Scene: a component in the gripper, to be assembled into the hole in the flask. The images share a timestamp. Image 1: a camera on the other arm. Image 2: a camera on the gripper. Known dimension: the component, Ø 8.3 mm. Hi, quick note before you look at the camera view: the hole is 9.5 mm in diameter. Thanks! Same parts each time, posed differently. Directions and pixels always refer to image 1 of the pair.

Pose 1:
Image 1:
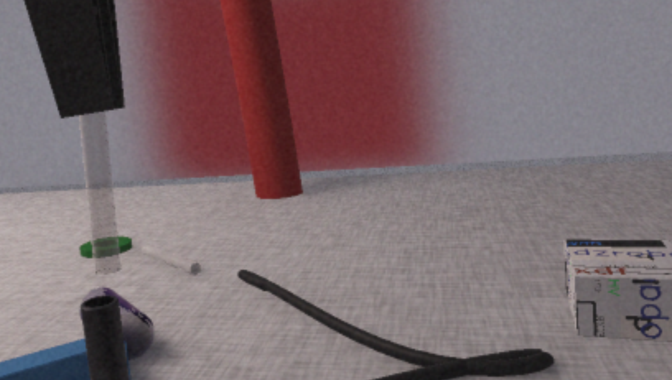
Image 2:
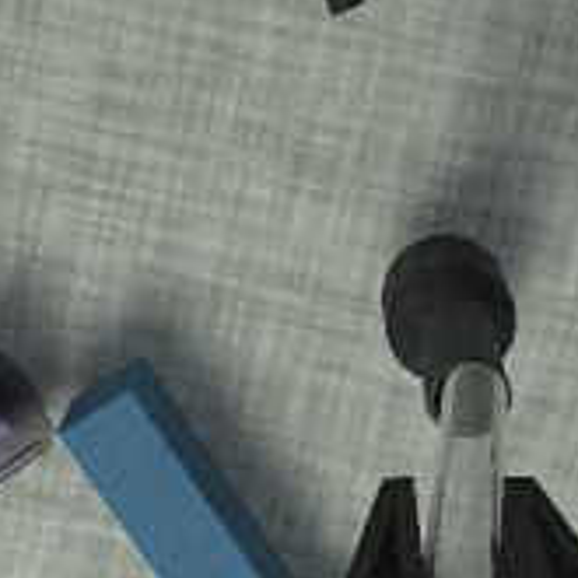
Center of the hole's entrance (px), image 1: [99, 301]

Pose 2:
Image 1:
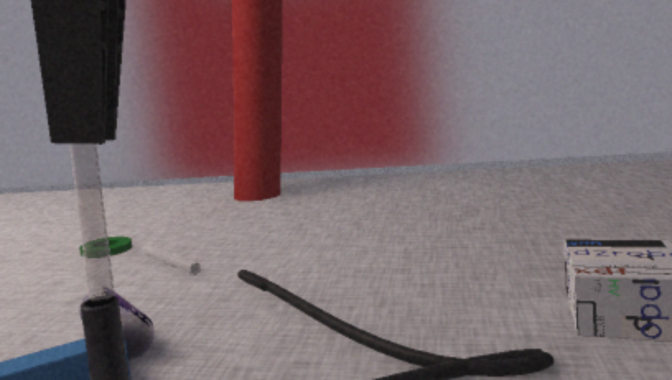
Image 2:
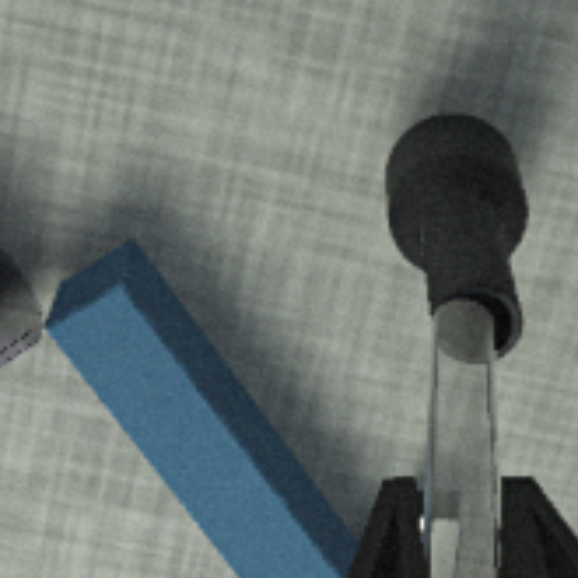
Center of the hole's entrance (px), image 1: [99, 301]

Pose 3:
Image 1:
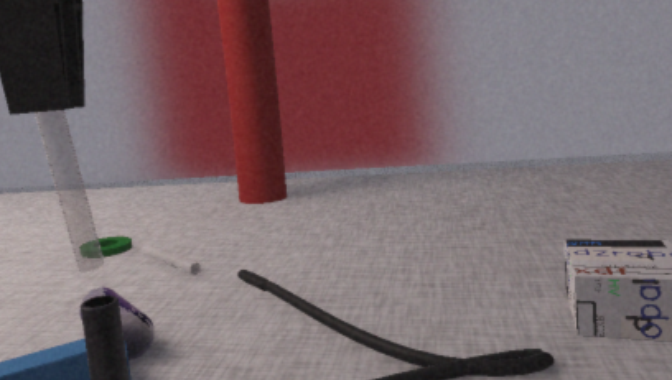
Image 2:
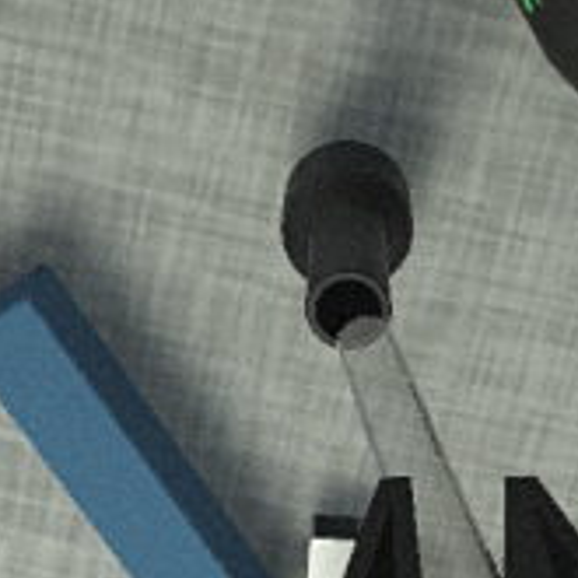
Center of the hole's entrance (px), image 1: [99, 301]

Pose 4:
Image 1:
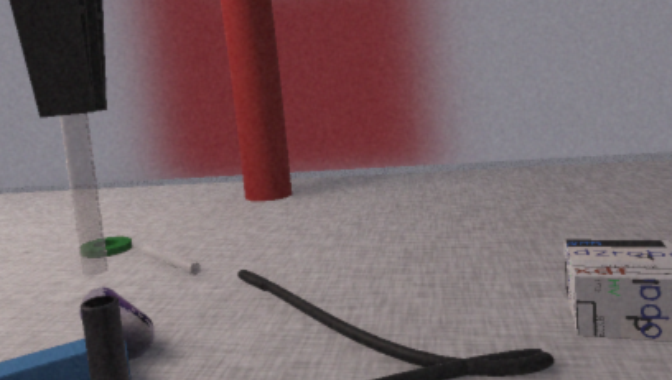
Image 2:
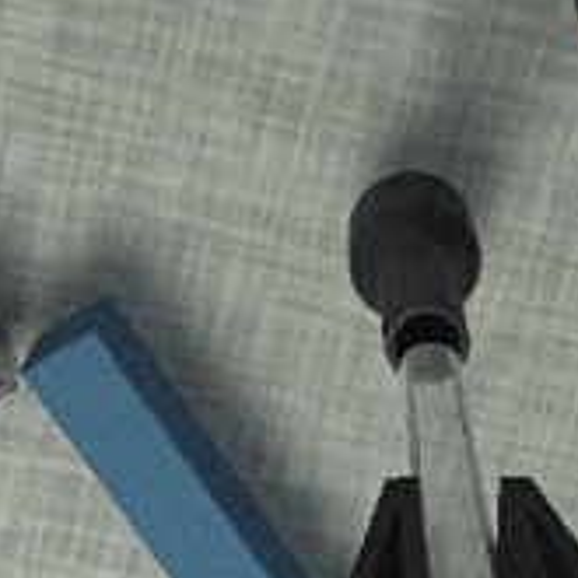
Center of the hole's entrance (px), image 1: [99, 301]
